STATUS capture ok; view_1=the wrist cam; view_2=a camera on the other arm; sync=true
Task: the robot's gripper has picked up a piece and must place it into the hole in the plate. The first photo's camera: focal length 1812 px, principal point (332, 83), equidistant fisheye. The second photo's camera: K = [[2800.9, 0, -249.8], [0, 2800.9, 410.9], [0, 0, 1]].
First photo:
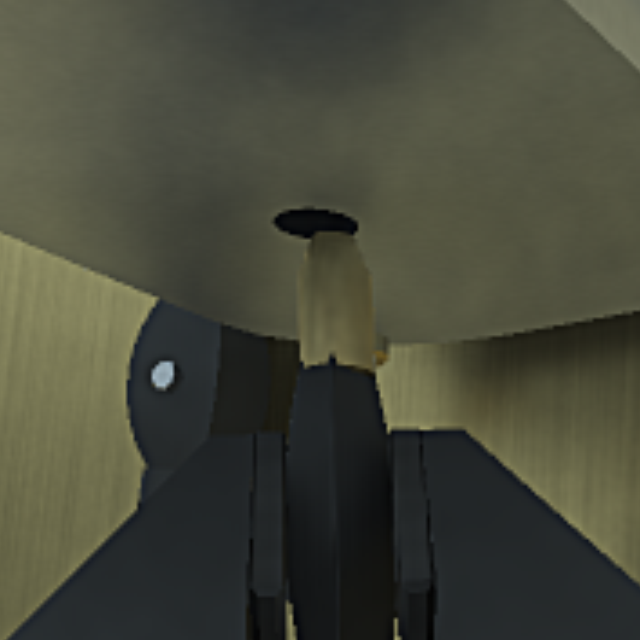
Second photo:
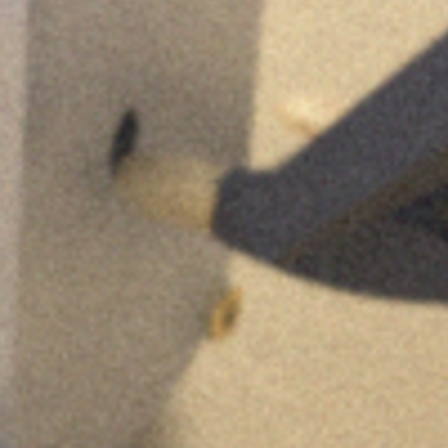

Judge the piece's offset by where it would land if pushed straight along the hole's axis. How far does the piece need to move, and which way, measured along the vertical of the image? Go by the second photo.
2.4 mm toward the top
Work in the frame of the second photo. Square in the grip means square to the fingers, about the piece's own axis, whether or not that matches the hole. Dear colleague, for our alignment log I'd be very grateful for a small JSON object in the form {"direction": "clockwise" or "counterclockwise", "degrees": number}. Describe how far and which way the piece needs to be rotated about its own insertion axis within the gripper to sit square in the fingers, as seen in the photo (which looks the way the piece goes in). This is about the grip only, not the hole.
{"direction": "clockwise", "degrees": 30}
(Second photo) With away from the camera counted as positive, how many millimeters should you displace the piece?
-1.1 mm
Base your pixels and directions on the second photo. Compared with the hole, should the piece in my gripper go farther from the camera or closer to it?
It should go closer to the camera.
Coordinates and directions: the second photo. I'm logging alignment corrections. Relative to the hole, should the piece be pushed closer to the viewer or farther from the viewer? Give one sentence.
It should be pushed closer to the viewer.
